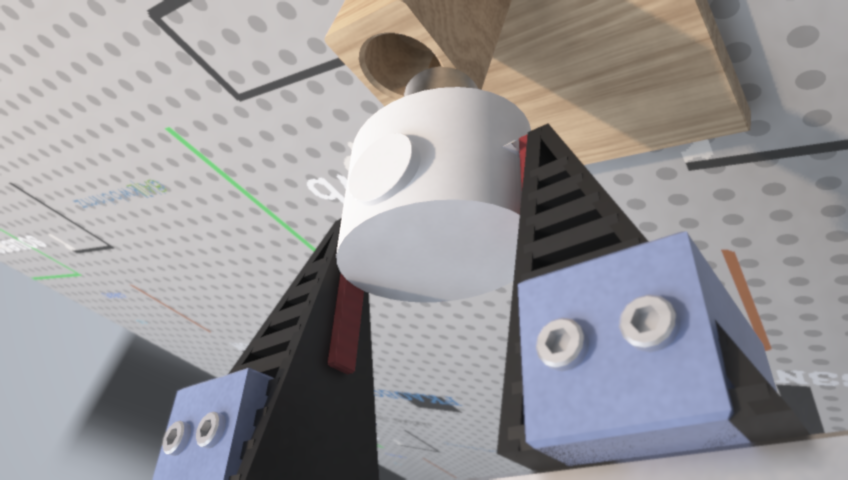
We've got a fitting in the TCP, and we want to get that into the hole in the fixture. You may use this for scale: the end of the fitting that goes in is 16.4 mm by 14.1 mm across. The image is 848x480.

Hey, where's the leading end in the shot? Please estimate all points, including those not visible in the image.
(441, 95)
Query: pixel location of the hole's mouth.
(401, 69)
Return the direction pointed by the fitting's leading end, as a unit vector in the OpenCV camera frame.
[0.04, -0.82, 0.56]
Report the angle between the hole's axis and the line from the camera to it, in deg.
48 degrees
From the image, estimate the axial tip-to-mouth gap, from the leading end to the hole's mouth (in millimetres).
2 mm
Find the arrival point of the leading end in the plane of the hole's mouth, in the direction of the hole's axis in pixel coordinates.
(444, 88)
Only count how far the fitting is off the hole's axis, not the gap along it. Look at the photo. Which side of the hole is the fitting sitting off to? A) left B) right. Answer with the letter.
B
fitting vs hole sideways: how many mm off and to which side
9 mm, right
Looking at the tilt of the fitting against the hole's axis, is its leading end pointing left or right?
left
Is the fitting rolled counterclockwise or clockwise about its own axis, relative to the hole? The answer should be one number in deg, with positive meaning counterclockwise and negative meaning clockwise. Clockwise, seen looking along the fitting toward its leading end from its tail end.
-1
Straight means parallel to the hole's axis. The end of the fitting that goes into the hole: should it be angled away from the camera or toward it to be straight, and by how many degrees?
Toward the camera, 8°
